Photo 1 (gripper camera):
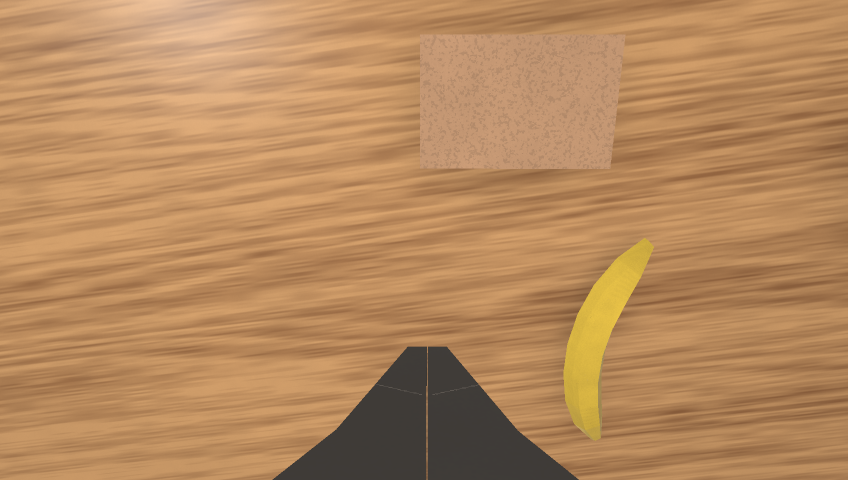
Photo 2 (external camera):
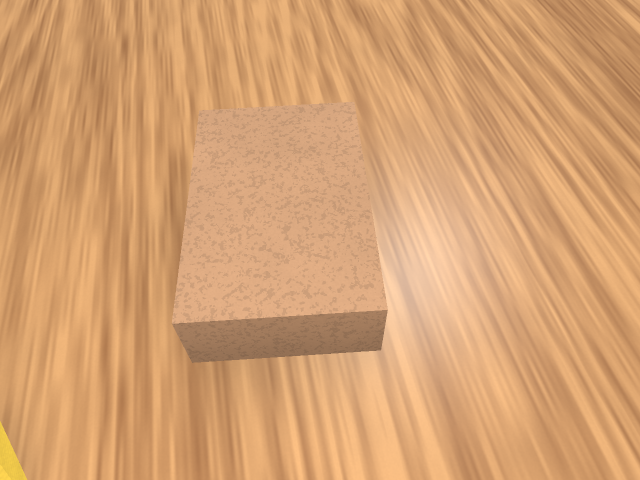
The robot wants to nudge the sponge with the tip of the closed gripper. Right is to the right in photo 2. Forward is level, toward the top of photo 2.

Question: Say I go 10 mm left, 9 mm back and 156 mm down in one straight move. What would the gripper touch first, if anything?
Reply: Nothing
